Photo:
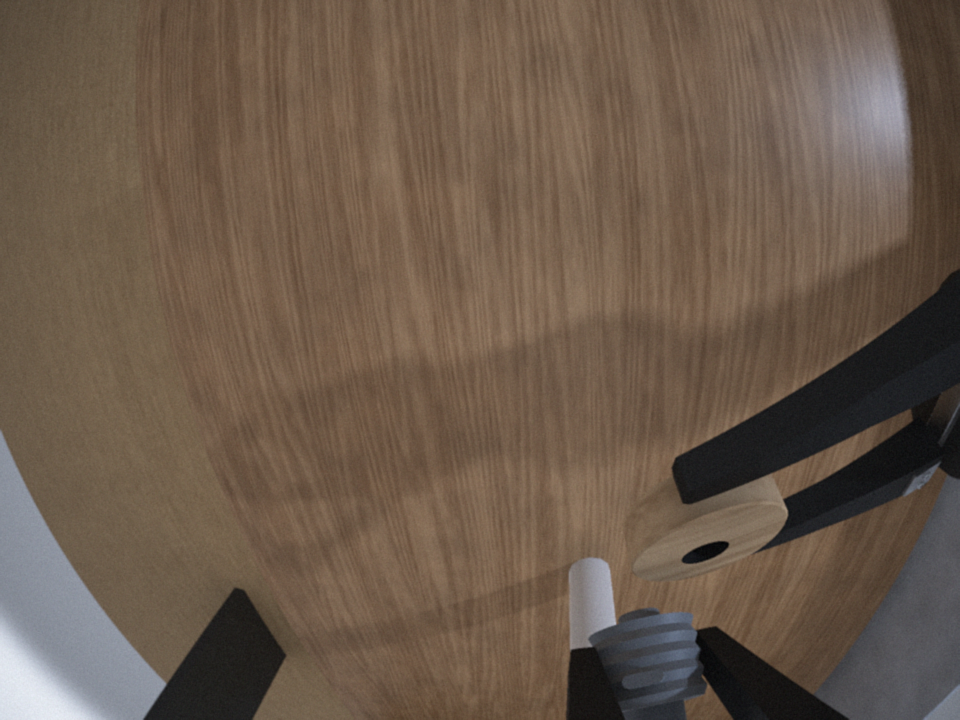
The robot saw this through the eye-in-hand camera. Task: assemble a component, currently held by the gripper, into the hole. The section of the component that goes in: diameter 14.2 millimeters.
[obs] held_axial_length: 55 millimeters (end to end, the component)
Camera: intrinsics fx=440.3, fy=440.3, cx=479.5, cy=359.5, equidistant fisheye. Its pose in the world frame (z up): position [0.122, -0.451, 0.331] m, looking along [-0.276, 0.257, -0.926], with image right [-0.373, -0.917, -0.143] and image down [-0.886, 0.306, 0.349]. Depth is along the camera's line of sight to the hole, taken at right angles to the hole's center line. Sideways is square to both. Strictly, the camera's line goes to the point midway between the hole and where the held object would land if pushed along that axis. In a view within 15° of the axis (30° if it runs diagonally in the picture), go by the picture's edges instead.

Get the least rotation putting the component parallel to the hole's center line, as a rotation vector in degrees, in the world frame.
[0, 0, 0]

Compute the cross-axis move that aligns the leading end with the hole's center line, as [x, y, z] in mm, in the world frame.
[12.6, -25.6, 5.1]

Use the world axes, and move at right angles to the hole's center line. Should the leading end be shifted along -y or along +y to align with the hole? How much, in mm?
-y, 26 mm

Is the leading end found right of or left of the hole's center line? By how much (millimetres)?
Left, 26 mm

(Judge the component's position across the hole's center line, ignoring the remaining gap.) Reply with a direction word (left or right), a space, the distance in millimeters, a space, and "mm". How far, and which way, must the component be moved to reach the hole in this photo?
right 26 mm

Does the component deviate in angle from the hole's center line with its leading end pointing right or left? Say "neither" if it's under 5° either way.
neither

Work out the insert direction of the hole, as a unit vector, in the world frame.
[0.37, 0.00, -0.93]

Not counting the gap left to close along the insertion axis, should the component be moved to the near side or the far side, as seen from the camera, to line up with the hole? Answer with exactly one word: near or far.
near

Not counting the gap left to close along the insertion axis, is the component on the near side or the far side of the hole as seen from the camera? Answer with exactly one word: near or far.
far

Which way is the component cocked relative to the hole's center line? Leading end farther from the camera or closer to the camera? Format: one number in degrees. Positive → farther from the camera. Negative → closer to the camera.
0

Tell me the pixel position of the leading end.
(638, 614)

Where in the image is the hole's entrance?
(705, 553)

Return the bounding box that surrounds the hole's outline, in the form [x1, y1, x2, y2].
[681, 540, 729, 563]

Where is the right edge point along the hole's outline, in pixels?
(729, 544)

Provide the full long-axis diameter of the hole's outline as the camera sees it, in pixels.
51 px

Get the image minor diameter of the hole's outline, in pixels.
16 px

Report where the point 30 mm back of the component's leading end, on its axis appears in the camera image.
(651, 698)

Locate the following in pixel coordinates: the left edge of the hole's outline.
(681, 560)

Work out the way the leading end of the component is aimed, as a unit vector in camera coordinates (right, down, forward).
[-0.01, -0.65, 0.76]

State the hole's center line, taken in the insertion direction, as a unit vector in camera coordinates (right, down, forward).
[-0.01, -0.65, 0.76]

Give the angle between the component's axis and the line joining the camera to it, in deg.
76°

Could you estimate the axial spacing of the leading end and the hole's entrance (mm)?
11 mm

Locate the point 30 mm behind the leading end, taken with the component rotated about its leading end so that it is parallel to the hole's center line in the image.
(651, 698)

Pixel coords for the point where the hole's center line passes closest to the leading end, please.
(713, 582)
